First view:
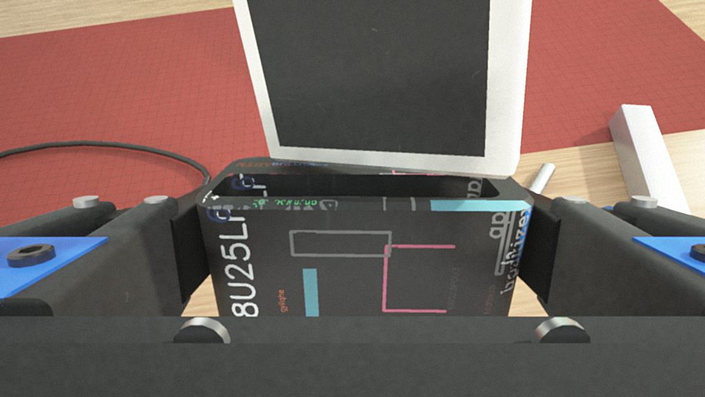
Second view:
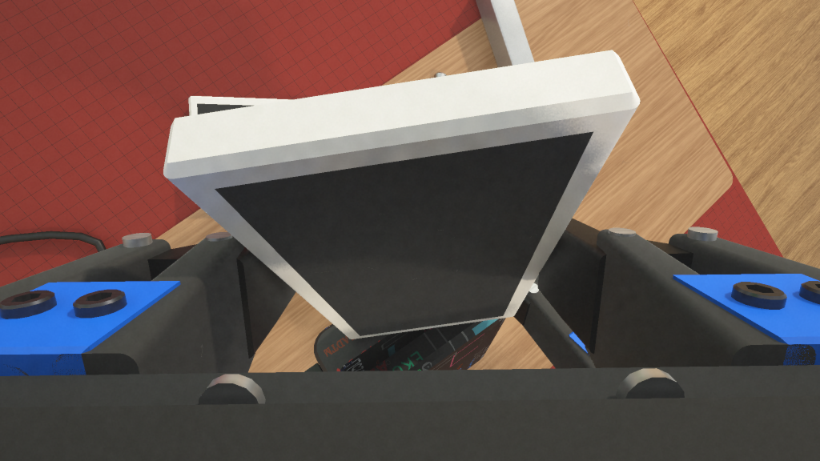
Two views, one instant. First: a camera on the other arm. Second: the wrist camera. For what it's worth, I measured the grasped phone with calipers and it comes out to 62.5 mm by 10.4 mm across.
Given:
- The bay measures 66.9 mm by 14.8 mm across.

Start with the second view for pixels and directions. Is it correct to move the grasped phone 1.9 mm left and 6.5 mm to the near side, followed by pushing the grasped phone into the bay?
Not yet. Swing the grasped phone's back end 4 deg right and 6 deg to the far side, pivoting on its tip. Twist it 28 deg counterclockwise, as seen from its back end. Then make that move, and push it straight in.
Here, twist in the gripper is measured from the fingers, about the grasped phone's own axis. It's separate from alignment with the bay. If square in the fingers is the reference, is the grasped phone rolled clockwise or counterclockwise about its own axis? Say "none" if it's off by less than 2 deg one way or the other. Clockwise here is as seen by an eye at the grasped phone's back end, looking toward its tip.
Counterclockwise
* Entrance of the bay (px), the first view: (354, 184)
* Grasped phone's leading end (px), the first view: (378, 163)
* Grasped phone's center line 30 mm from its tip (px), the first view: (364, 29)
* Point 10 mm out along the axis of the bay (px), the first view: (354, 144)
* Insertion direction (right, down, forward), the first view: [0.00, 0.91, 0.41]
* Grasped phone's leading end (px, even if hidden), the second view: (429, 315)
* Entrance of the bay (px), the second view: (422, 335)
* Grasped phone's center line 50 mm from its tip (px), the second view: (422, 269)
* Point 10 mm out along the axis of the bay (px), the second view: (423, 326)
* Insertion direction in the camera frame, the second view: [0.00, 0.52, 0.86]
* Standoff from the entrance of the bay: 4.3 mm
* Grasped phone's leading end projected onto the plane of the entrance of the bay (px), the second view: (429, 319)
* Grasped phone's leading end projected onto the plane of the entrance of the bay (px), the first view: (377, 179)
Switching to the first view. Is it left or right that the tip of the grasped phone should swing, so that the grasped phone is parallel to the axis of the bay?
Left
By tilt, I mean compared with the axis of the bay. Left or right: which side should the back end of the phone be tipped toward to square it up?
Right
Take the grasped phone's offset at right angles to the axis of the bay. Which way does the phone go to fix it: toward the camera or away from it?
Toward the camera, 3.8 mm.
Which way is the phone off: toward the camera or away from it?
Away from the camera, 3.8 mm.
